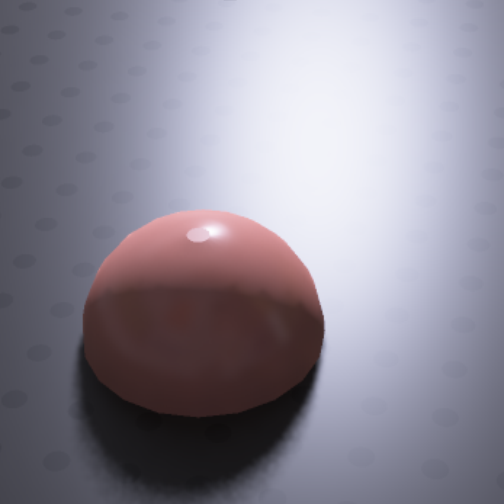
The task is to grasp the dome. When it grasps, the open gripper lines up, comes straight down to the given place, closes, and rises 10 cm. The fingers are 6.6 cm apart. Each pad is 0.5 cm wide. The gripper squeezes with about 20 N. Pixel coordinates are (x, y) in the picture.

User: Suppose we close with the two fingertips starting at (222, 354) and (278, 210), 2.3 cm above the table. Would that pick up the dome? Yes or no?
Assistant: No
